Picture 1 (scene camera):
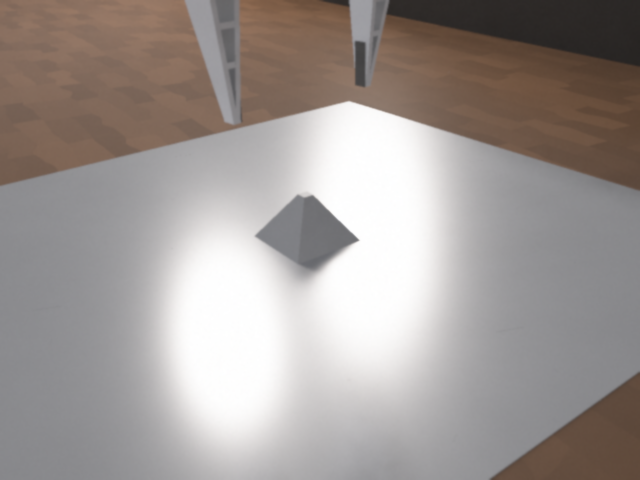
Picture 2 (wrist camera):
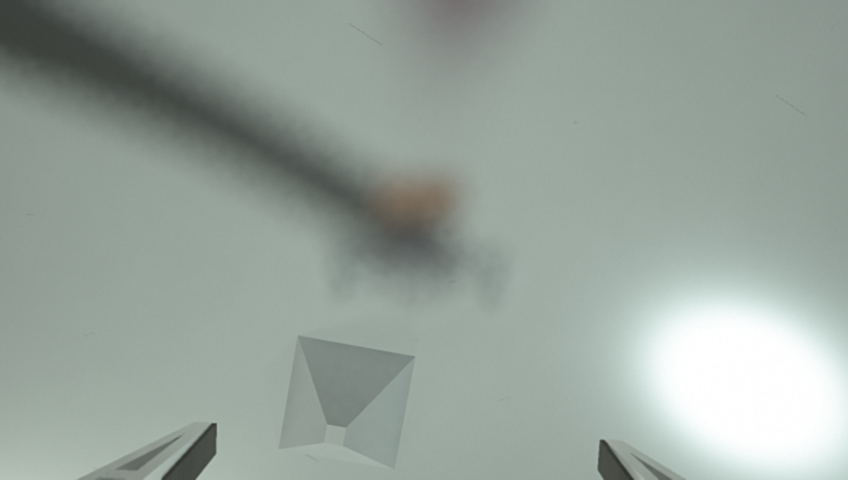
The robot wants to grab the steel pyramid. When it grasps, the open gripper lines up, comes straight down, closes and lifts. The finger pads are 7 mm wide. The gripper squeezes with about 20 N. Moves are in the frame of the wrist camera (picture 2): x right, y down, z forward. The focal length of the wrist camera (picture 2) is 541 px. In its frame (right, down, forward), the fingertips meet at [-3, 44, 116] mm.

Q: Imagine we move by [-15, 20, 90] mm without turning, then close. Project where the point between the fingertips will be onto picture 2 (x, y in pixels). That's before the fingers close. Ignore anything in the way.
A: [376, 408]

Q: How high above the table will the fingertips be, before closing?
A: 5 mm

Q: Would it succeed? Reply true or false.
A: false
